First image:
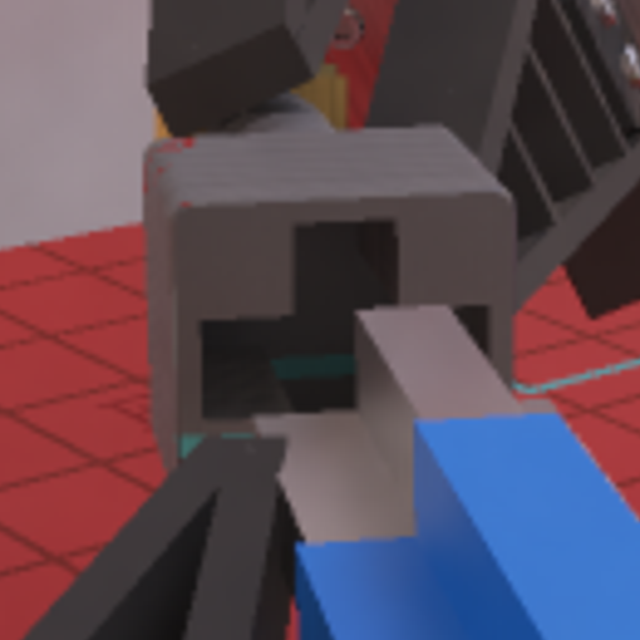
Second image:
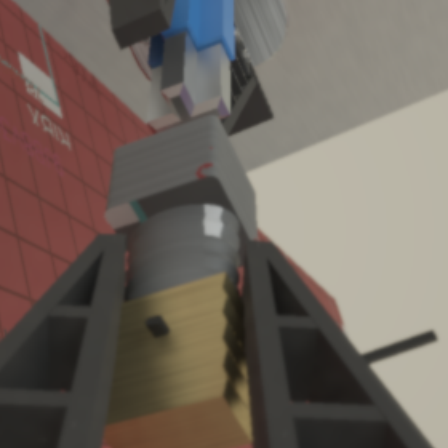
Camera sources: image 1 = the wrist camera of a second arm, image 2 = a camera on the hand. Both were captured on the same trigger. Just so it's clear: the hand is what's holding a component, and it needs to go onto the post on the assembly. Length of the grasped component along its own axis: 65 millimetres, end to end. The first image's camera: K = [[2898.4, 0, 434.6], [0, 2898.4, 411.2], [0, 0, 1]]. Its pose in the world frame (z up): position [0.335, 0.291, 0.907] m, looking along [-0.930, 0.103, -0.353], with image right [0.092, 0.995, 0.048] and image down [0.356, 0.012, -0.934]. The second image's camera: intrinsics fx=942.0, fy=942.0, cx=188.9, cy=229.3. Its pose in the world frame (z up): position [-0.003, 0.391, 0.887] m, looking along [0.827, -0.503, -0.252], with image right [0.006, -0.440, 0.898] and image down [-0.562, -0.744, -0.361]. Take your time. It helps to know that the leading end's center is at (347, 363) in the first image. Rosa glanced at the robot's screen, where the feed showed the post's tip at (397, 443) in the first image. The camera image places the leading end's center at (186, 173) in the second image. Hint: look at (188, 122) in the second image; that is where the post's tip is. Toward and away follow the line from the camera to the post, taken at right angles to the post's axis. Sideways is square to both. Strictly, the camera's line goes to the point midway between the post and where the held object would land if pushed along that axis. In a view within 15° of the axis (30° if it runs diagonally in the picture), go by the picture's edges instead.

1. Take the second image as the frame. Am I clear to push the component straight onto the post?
Yes. It's lined up and straight, so guide it straight on.
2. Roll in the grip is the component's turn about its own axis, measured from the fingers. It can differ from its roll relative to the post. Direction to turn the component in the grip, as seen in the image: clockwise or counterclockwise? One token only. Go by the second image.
clockwise
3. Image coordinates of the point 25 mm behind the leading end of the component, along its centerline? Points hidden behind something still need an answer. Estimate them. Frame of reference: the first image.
(293, 267)
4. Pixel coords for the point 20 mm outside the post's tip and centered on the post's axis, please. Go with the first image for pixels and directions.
(345, 349)
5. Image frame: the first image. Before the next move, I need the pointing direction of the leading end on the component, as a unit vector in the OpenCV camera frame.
[0.19, 0.29, -0.94]
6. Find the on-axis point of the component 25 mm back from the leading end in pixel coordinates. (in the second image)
(182, 257)
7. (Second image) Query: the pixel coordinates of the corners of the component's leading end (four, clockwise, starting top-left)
(111, 148), (216, 111), (258, 196), (158, 228)
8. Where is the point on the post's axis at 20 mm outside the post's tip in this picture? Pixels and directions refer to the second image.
(185, 179)
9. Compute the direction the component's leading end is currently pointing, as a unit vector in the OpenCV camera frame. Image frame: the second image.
[0.02, -0.65, 0.76]
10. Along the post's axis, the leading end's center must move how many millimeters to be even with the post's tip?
18 mm
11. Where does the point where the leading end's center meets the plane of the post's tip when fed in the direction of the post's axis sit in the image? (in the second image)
(188, 124)
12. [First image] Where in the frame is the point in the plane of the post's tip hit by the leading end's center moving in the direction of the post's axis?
(393, 446)
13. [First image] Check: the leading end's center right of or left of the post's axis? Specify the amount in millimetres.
0 mm
